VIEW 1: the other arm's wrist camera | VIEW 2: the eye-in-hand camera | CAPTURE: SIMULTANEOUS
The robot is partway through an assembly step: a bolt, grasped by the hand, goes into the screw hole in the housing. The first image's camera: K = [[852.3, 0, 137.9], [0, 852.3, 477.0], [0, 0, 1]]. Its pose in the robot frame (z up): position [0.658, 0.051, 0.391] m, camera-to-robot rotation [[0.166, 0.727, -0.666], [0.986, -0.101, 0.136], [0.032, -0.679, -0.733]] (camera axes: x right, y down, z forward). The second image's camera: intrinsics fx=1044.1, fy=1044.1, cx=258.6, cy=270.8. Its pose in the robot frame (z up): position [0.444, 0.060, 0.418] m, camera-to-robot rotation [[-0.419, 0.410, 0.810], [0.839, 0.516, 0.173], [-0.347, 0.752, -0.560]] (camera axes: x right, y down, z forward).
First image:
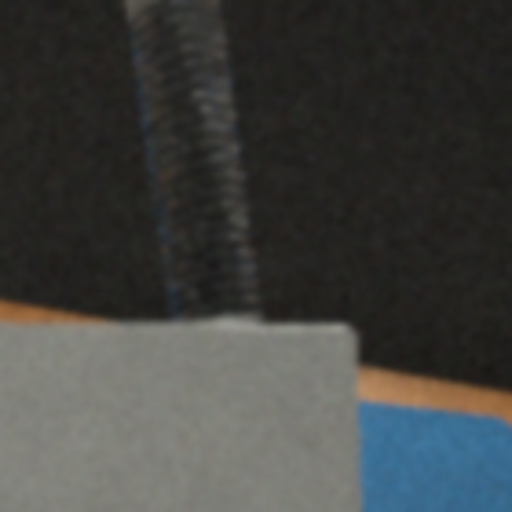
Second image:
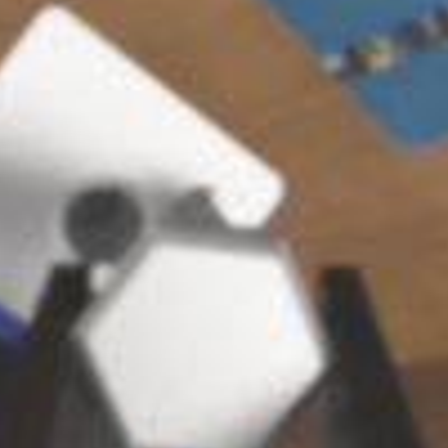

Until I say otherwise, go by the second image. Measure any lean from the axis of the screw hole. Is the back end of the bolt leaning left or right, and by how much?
Left, 10°

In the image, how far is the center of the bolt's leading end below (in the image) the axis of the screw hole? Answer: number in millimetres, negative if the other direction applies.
-1.9
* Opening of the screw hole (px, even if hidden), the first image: (137, 371)
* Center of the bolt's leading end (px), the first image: (217, 330)
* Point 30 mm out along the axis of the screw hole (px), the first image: (136, 118)
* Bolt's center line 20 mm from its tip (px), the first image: (196, 173)
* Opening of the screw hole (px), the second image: (105, 228)
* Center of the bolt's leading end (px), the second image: (206, 220)
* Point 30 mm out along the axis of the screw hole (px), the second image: (122, 260)
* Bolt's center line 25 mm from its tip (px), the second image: (206, 246)
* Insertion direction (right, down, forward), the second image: [-0.22, -0.18, 0.96]
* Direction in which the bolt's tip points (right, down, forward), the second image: [-0.05, -0.18, 0.98]
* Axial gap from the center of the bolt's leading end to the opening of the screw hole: 7.8 mm
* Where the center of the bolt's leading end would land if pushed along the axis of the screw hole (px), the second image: (198, 213)
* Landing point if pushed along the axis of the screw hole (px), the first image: (218, 391)
